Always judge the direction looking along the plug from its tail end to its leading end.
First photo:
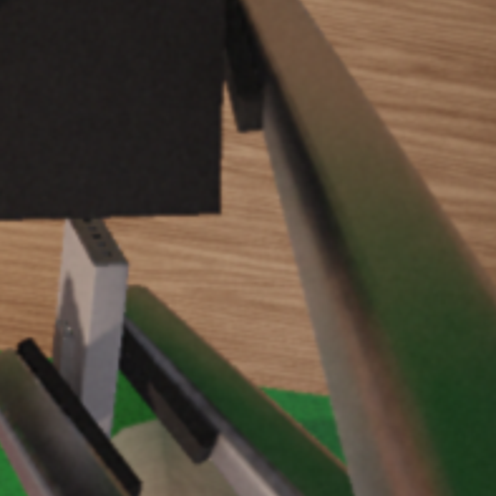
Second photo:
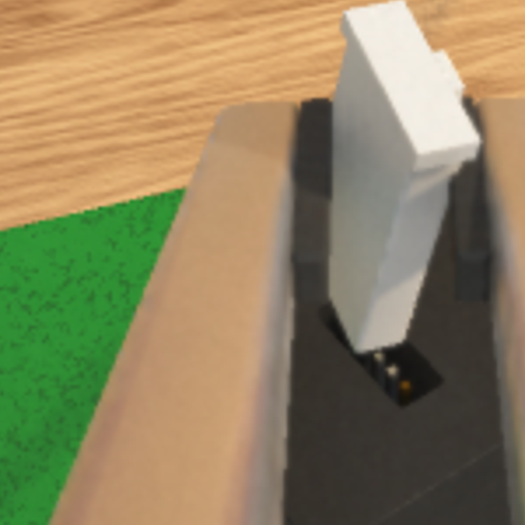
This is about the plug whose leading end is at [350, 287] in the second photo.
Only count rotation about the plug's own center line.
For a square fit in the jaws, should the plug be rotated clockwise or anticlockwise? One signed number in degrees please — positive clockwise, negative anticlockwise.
22
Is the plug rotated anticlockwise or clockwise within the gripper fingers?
Anticlockwise
